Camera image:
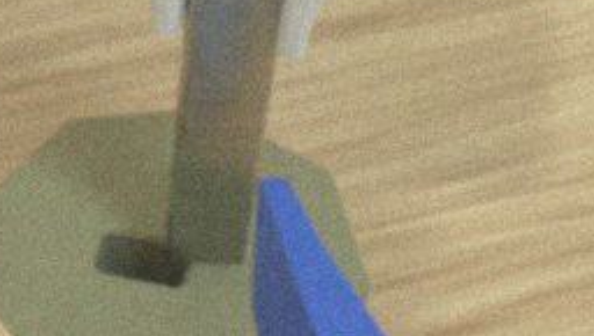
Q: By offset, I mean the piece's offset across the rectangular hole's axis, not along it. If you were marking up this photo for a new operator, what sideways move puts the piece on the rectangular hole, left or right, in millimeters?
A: Left, 11.4 mm
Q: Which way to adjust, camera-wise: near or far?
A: Near.
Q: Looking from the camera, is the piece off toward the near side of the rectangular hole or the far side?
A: Far side
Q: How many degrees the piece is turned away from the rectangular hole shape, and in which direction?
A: 13° counterclockwise
